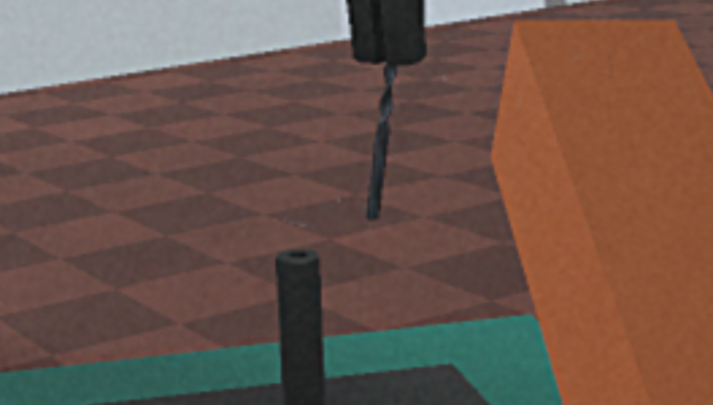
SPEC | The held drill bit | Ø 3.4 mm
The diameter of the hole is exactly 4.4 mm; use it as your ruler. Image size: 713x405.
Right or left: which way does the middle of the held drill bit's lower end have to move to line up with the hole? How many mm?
left, 18.0 mm
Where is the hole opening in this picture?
(297, 255)
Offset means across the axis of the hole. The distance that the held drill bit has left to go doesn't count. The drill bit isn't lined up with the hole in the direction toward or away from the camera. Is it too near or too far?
Too far
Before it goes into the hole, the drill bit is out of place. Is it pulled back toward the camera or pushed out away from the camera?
Pushed out
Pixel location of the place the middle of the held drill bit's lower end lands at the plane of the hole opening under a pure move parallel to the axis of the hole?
(372, 225)
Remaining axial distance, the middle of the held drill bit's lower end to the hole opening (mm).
1.5 mm
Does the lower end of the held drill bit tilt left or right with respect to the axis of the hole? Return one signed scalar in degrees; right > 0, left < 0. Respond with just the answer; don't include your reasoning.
-8.9
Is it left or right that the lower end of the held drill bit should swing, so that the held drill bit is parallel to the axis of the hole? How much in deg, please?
right, 8.9°
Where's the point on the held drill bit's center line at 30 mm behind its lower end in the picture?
(387, 98)
